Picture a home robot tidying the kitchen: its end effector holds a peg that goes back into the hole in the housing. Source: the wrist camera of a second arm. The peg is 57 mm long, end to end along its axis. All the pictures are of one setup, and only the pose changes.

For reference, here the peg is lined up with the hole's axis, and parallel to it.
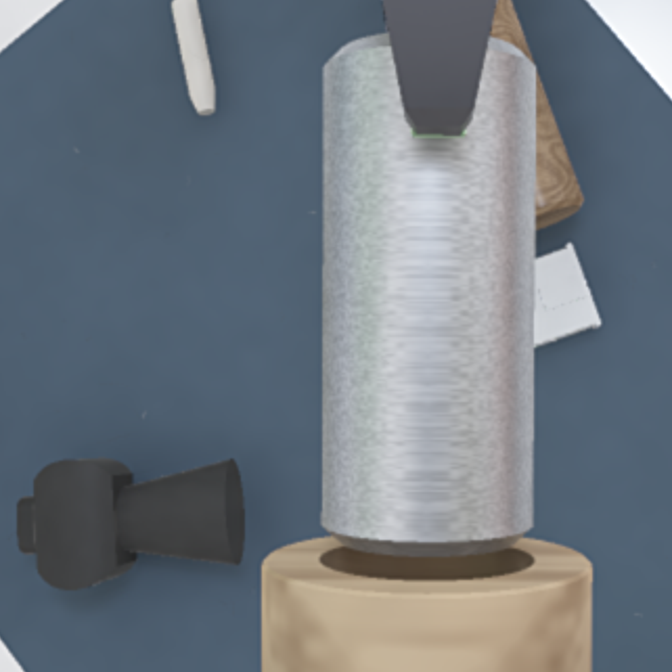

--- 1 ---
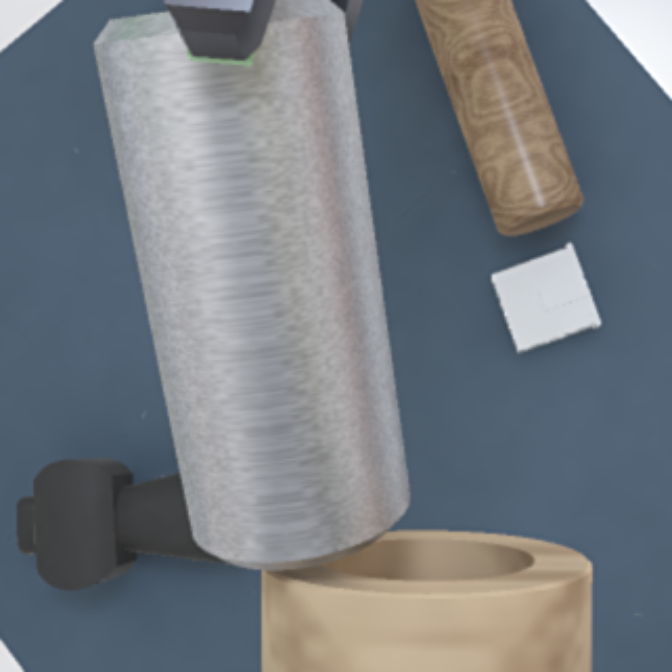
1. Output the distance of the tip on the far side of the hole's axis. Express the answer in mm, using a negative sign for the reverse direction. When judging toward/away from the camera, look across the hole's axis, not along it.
-4
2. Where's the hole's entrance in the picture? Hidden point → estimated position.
(427, 557)
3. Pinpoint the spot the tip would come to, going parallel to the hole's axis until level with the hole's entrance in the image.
(304, 564)

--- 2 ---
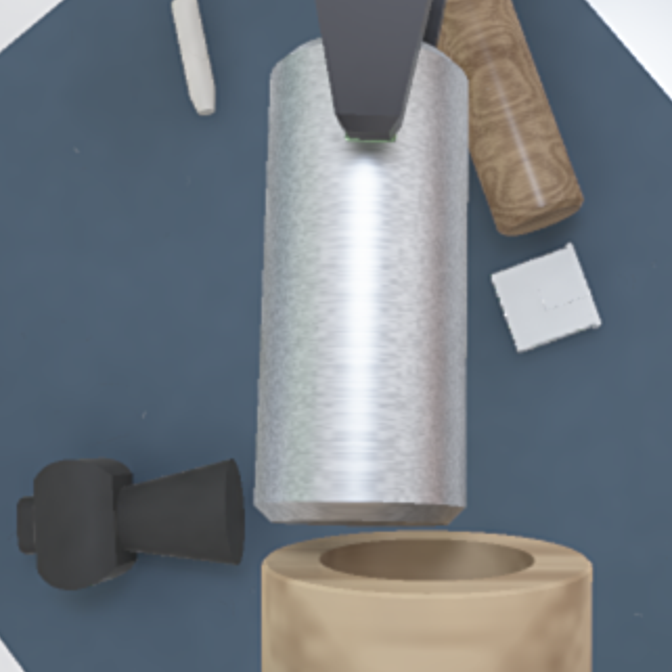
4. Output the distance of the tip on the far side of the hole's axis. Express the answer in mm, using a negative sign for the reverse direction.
0
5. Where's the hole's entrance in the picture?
(427, 557)
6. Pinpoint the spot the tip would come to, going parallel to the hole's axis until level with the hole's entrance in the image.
(359, 557)

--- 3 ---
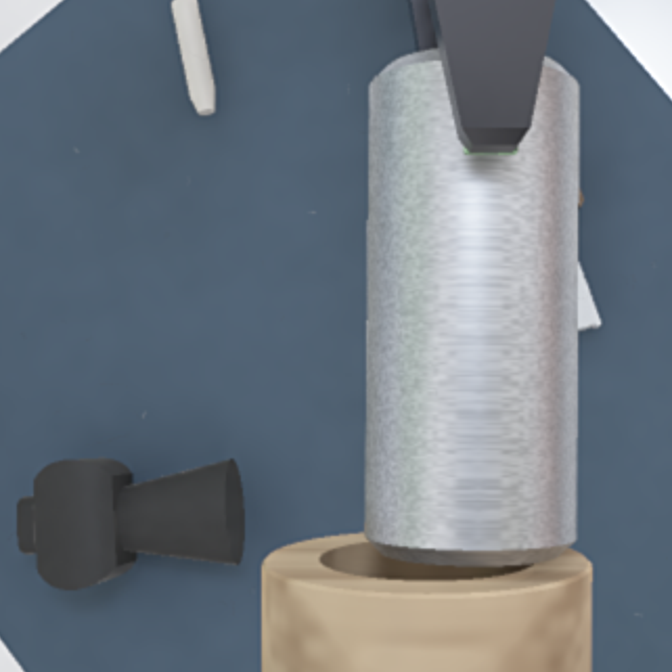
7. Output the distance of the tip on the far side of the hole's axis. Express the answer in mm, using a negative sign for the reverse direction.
0
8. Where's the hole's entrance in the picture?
(427, 557)
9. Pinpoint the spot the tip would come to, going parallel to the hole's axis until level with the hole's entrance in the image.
(470, 559)

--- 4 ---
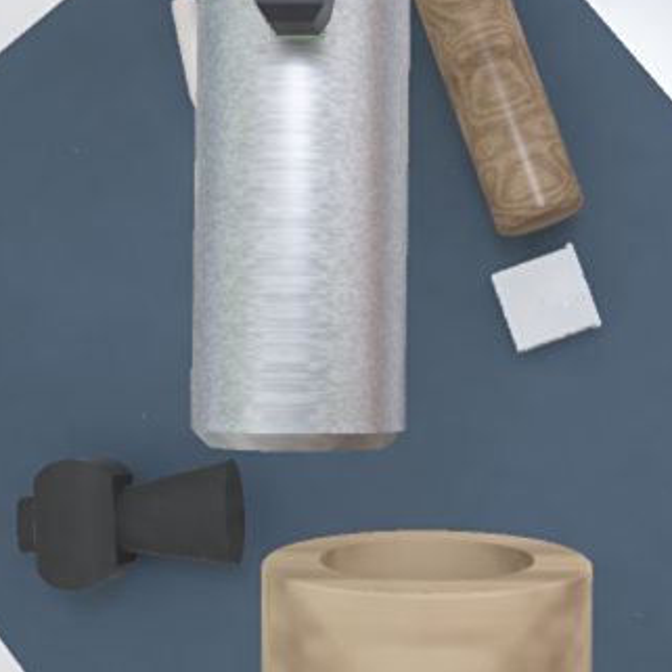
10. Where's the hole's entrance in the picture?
(427, 557)
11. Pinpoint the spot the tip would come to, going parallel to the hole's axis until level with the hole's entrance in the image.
(298, 557)

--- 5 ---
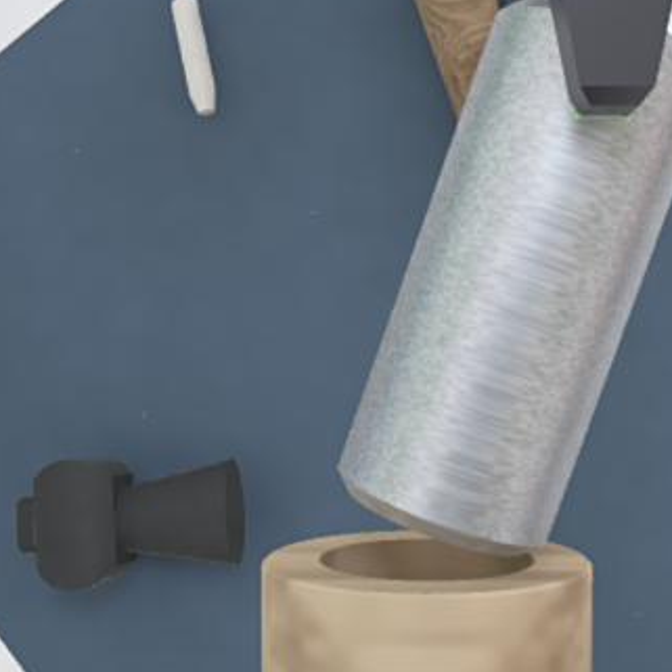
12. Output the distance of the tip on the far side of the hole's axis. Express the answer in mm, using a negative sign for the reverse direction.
-6
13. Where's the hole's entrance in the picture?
(427, 557)
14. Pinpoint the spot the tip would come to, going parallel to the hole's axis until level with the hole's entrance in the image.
(435, 567)

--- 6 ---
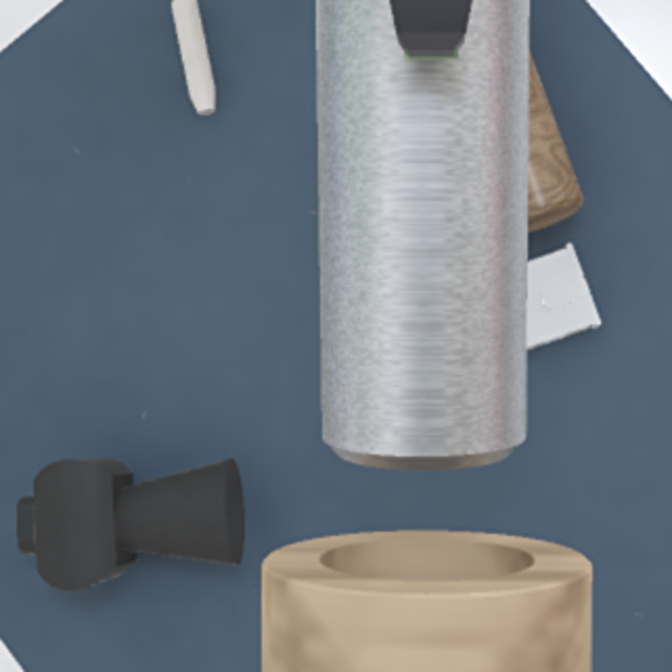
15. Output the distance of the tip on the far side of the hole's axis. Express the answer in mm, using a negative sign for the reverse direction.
5
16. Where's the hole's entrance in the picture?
(427, 557)
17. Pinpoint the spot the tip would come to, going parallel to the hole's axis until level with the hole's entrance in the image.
(423, 549)

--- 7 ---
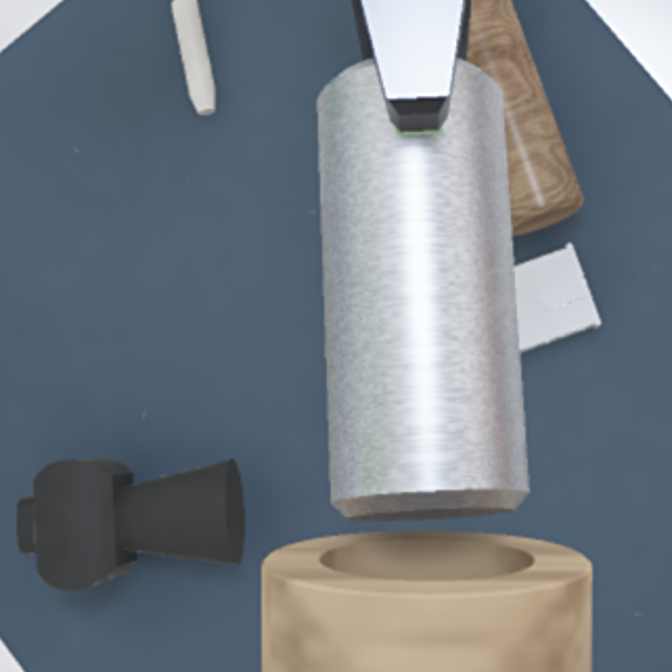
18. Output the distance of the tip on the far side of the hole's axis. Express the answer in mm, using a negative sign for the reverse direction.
8
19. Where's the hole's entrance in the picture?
(427, 557)
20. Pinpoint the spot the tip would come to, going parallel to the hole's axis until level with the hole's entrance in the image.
(430, 545)
